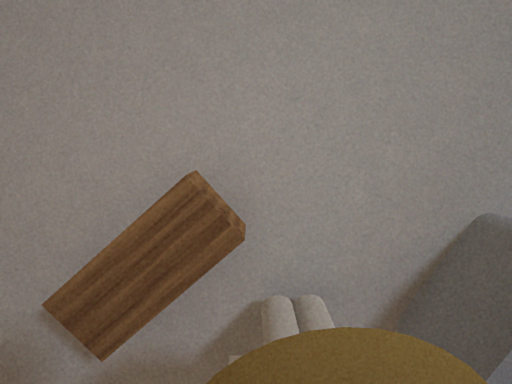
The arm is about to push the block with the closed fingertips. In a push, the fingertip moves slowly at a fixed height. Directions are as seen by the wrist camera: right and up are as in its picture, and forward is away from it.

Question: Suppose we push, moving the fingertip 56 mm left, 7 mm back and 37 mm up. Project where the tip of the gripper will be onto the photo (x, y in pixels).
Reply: (163, 224)

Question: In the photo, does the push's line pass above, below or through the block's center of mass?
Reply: Above it

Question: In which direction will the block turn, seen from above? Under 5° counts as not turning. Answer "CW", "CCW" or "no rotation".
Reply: CCW

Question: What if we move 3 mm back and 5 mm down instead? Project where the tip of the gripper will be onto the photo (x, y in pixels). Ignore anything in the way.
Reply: (293, 318)

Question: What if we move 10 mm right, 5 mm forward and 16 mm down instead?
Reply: (312, 337)
